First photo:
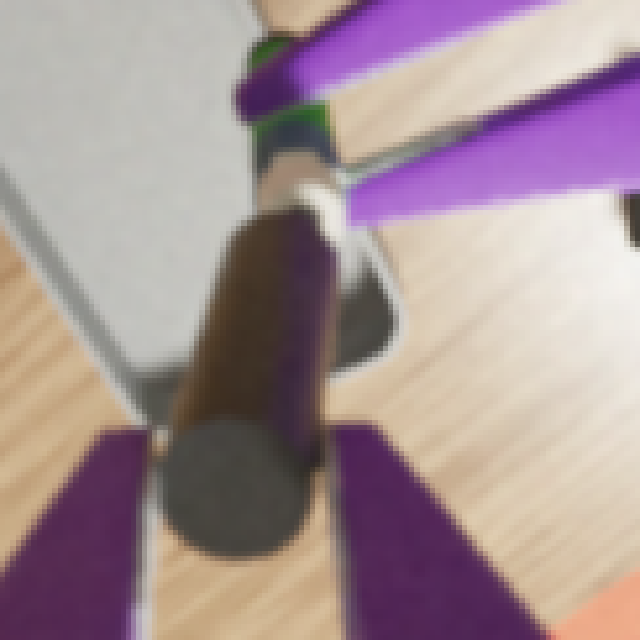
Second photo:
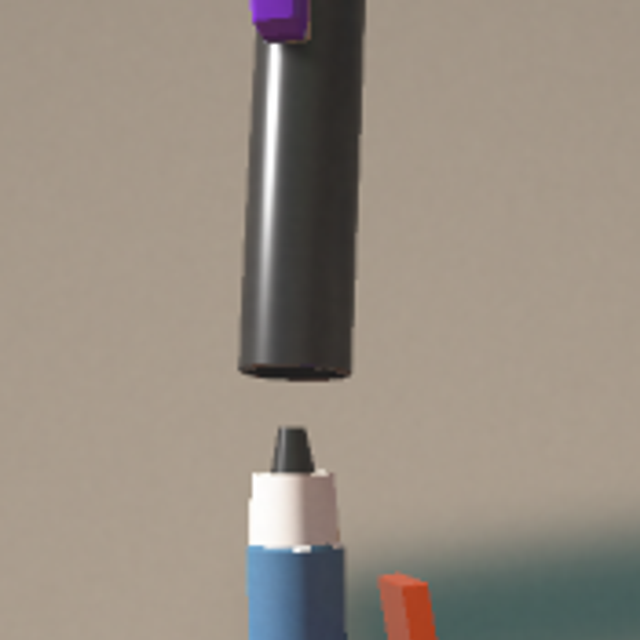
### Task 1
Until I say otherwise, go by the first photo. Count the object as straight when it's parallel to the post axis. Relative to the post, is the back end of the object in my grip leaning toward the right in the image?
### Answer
No
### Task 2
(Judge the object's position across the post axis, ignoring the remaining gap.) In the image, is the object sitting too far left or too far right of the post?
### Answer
Left
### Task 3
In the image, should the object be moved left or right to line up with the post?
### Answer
Right
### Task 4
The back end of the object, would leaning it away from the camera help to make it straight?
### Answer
Yes
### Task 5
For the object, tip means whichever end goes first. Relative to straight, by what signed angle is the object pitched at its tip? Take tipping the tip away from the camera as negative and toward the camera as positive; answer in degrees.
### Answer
-2.6°
